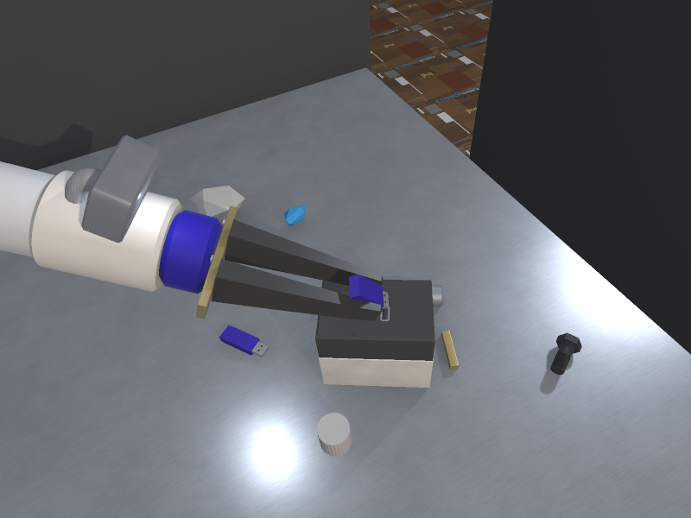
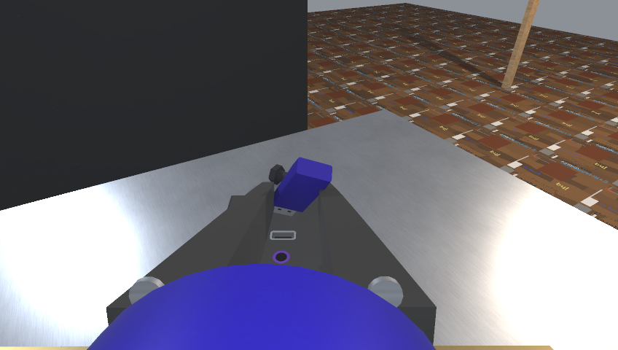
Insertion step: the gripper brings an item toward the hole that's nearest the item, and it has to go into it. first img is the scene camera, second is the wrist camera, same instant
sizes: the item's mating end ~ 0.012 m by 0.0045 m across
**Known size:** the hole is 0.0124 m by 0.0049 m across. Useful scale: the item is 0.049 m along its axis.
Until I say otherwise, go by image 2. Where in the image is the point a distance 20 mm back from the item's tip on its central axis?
(293, 195)

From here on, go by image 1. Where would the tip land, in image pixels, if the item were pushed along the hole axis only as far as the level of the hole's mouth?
(386, 313)

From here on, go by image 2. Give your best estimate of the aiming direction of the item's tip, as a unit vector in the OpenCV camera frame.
[-0.35, 0.44, 0.83]

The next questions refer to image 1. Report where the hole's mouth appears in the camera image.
(385, 313)

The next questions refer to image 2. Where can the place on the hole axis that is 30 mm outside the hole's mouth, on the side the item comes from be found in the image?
(280, 192)

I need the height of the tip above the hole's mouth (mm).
18

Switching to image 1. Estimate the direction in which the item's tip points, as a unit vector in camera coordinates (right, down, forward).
[0.52, 0.28, 0.80]

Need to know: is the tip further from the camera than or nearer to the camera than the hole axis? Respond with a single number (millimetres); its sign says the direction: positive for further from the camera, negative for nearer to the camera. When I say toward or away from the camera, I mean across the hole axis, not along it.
0

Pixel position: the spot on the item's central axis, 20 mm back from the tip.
(373, 295)

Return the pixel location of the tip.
(386, 300)

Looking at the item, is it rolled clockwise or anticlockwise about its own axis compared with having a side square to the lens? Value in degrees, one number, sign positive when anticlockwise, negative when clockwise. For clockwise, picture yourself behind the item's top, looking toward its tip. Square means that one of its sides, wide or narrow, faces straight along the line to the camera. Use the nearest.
32.8

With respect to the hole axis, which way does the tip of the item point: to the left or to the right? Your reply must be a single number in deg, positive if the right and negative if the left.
27.0

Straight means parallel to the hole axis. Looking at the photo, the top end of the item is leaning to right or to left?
left

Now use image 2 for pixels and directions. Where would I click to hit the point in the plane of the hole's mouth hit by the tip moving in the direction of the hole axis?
(283, 234)

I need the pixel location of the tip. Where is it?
(281, 210)

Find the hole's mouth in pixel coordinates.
(283, 235)

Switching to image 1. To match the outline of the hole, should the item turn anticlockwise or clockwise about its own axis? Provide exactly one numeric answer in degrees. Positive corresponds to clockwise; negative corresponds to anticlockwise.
0.0

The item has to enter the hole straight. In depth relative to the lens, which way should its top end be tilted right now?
Away from the lens

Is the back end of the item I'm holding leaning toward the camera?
Yes.
